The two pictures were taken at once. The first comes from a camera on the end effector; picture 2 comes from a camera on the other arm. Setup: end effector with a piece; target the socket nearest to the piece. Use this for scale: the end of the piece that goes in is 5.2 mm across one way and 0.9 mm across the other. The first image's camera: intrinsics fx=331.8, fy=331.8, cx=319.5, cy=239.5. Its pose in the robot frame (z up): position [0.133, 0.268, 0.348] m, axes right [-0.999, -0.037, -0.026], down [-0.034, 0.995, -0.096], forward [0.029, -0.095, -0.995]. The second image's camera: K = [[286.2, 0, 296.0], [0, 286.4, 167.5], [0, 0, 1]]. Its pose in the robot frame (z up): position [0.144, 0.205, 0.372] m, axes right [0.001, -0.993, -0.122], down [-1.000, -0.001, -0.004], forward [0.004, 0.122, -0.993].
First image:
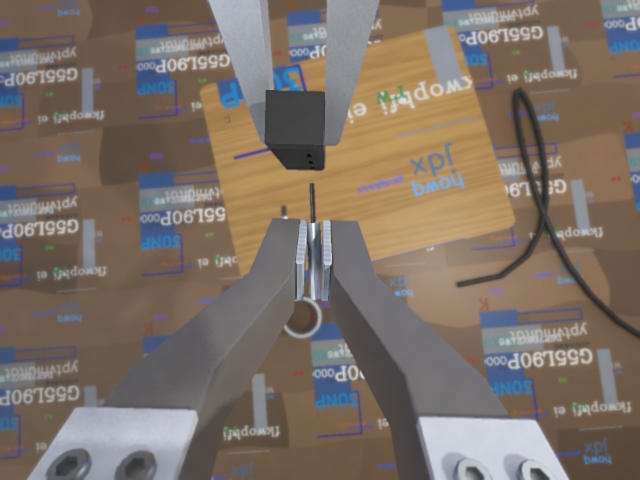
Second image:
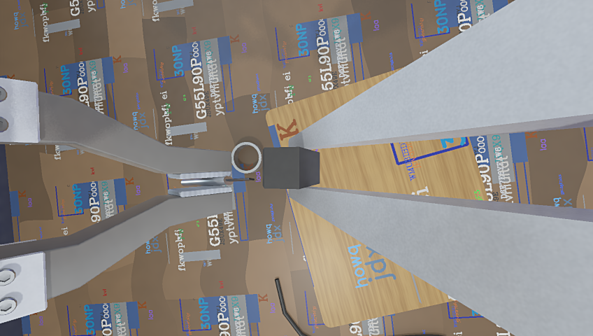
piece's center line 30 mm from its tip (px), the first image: [315, 276]

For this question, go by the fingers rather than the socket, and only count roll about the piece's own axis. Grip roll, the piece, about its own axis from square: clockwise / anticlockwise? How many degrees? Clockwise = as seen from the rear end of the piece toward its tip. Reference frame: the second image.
Unclear from this view: probably between 16° clockwise and 24° anticlockwise. I'd look again from closer, or from another side.

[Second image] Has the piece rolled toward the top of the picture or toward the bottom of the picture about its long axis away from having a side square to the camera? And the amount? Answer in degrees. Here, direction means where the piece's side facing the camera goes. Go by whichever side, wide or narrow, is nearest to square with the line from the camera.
Unclear from this view: somewhere between 11° up and 29° down. A closer look or another angle would help.

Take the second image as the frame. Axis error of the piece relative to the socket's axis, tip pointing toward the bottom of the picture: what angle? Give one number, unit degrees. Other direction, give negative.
-4

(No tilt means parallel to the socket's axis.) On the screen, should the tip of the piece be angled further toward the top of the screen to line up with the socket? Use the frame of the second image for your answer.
No
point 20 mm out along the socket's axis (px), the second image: [230, 175]
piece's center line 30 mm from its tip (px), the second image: [197, 182]
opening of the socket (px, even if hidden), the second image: [270, 176]
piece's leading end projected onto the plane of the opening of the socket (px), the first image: [312, 155]

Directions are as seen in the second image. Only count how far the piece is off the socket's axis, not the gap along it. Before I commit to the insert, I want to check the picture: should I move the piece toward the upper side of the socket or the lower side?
Move it toward the upper side in the picture.

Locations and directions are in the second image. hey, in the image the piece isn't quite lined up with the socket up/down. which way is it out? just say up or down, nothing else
down
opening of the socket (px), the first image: [308, 155]

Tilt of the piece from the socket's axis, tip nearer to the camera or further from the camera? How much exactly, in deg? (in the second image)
nearer, 5°

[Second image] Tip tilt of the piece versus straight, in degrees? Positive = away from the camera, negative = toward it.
-5°
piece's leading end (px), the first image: [312, 183]
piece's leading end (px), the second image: [251, 179]

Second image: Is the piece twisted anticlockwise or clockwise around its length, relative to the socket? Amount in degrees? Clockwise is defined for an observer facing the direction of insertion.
Hard to tell from this view: somewhere between 13° clockwise and 28° anticlockwise. I'd look again from closer, or from another side.
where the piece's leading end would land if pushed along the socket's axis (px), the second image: [269, 179]
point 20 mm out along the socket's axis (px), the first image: [306, 219]
